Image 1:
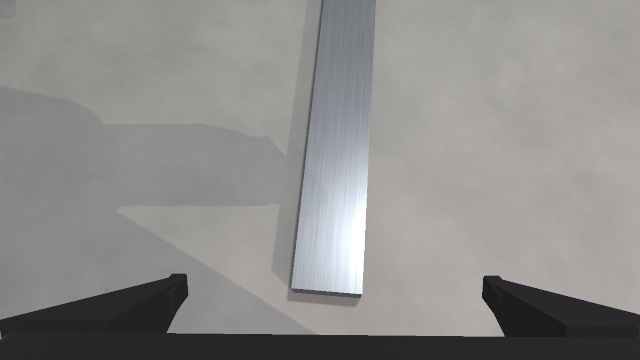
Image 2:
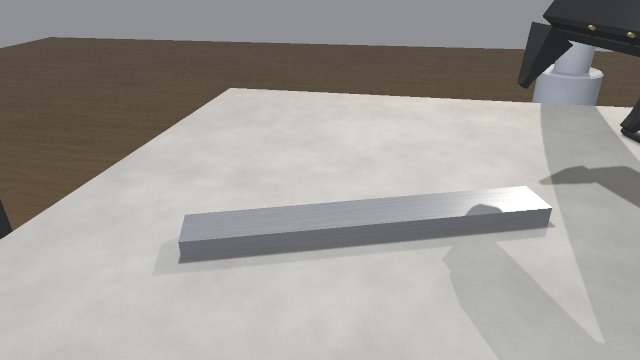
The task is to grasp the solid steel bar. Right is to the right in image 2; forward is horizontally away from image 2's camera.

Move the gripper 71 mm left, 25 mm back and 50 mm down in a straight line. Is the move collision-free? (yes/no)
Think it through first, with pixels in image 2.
Path of the gripper's tip: (566, 104) to (469, 183)
Height above the table: 88 mm to 38 mm
Nothing is in the way.
Answer: yes
